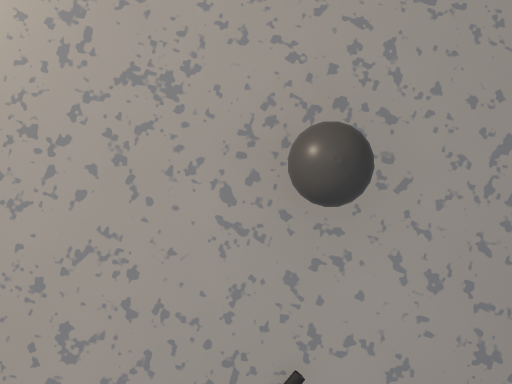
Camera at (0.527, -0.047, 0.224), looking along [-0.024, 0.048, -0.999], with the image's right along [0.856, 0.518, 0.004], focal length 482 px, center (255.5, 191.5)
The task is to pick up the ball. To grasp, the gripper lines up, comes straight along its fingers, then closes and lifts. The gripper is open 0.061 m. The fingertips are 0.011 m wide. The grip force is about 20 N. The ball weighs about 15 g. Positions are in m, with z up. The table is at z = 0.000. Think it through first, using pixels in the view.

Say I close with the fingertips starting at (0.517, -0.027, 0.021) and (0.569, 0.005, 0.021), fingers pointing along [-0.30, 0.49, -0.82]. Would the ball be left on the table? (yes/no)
Open fingertips: (257, 164) and (402, 164)
Their height above the table: 0.021 m
Way in: clear.
The fingers overlap it by 0.016 m from their tips.
Width at the pads: 0.035 m
Once gripped, the pads press on it about 15° from head-on.
Weight: about 15 g
Center of mass: (330, 164)
The pads can hold that.
Answer: no
